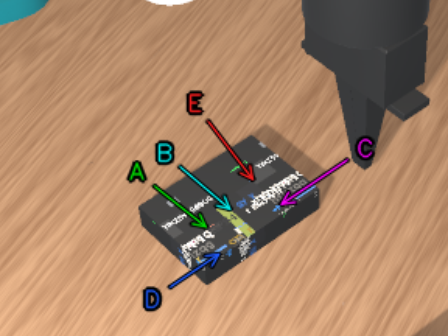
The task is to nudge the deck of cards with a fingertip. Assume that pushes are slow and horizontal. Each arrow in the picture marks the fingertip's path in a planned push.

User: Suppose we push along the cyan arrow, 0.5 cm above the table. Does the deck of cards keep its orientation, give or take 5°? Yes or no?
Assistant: Yes
